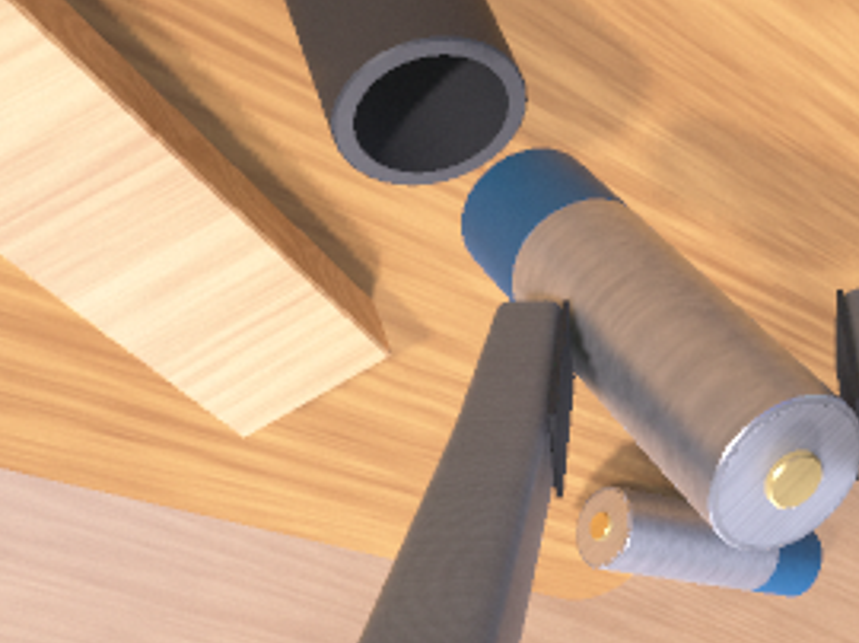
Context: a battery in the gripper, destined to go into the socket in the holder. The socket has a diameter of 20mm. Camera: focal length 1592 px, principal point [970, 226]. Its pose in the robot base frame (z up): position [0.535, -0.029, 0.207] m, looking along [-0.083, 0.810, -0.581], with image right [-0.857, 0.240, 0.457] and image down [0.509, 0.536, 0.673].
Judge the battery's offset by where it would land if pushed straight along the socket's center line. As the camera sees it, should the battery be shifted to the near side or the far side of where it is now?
the near side
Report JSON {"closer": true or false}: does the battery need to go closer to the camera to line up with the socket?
{"closer": true}
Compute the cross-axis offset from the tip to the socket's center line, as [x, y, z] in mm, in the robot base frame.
[4.8, -7.5, 0.0]
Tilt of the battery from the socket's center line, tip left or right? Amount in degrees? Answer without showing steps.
11 deg left
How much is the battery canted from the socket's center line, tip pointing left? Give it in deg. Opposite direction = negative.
+11
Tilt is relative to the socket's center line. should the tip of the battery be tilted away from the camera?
no
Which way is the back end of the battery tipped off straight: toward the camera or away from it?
The back end is tipped toward the camera.
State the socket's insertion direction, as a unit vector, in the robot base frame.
[0.00, 0.00, -1.00]
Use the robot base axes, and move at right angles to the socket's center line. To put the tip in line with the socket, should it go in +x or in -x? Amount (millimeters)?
5 mm +x
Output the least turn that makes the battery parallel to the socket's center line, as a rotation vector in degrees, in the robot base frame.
[-11, 14, 0]
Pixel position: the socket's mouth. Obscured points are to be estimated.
[432, 115]
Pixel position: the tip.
[529, 212]
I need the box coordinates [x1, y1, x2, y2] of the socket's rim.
[353, 54, 508, 172]
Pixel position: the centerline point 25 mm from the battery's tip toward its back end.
[615, 298]
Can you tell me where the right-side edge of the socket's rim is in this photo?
[506, 88]
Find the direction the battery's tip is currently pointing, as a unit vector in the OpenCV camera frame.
[-0.60, -0.42, 0.69]
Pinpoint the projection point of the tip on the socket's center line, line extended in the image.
[467, 199]
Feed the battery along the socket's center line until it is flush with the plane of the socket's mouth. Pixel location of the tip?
[492, 130]
